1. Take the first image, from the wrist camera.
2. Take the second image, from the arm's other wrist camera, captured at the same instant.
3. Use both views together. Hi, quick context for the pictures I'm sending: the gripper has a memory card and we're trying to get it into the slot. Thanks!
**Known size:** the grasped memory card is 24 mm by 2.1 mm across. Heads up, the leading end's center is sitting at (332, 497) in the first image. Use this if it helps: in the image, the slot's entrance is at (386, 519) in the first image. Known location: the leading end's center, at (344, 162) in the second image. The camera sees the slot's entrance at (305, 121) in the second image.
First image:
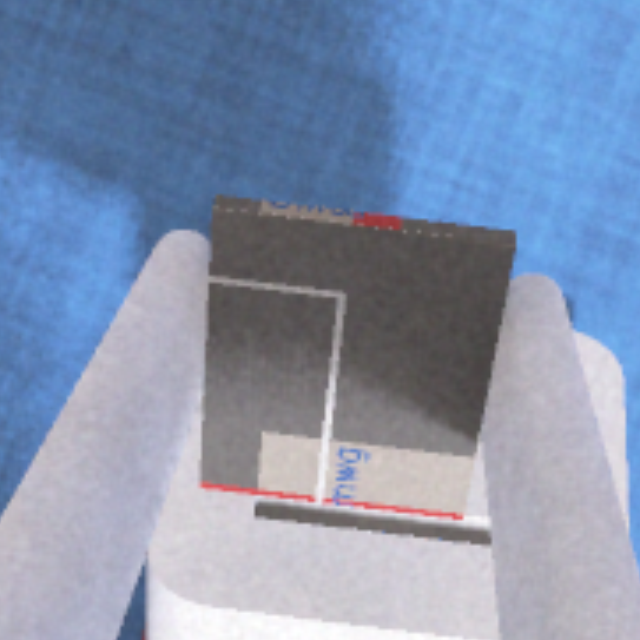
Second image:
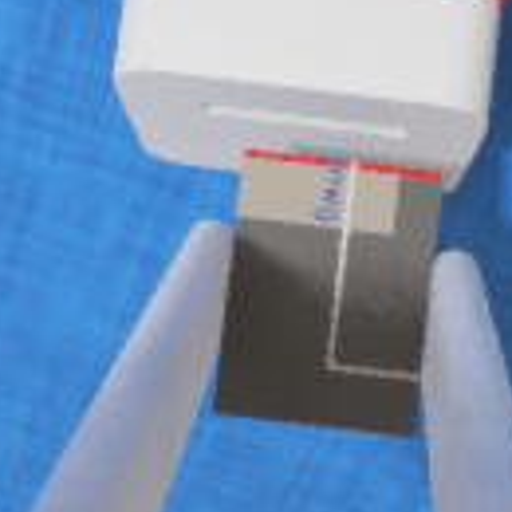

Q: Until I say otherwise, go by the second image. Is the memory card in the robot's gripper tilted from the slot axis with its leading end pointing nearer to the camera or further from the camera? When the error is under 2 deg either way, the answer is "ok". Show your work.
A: If it were straight, the memory card would be seen about 76° from end-on
It's seen about 76° from end-on
Its back end leans 76 - 76 = 0°
So: ok

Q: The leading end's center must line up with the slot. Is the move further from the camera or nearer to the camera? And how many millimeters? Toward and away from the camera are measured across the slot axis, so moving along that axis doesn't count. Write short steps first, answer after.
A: The second image: leading end at (344, 162), slot at (305, 121)
The first image: leading end at (332, 497), slot at (386, 519)
Let g be the gap along the axis, d the offset away from the second image's camera, and s the offset to the right in the second image
s ≈ 5.3 mm
In the second image it looks 4.3 mm out along the axis: 0.96 g + 0.28 d = 4.3
In the first image it looks 1.2 mm out along the axis: 0.67 g + 0.74 d - 0.02 s = 1.2
Solving: g = 5.4 mm, d = -3.1 mm
So: 3.1 mm further

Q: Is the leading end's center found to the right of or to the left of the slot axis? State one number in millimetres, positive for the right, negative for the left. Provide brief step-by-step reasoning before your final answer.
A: Leading end at (344, 162), slot at (305, 121)
Gap along the axis ≈ 5.3 mm
Pushed straight in, it lands at (349, 119)
Its miss has a component of 43.6 px to the right
Scale that way ≈ 8.19 px/mm
Offset = 43.6 / 8.19 = 5.3 mm
So: 5.3
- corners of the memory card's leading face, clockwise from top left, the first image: (202, 473), (463, 504), (462, 521), (199, 489)
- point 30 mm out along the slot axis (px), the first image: (425, 276)
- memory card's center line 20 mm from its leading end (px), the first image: (351, 333)
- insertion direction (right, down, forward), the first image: [-0.08, 0.71, 0.70]
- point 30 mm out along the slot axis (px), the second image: (274, 361)
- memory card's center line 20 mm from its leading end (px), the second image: (324, 326)
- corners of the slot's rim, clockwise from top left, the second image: (204, 105), (406, 130), (404, 136), (206, 112)
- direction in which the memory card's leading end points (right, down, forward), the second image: [0.12, -0.99, 0.09]
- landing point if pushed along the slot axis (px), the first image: (327, 536)

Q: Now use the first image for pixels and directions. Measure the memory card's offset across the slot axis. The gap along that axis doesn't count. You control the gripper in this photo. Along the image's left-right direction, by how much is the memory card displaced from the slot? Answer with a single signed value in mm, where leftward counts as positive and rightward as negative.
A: +5.3 mm

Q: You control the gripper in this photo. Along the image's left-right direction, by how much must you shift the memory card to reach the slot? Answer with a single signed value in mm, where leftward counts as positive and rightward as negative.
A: -5.3 mm
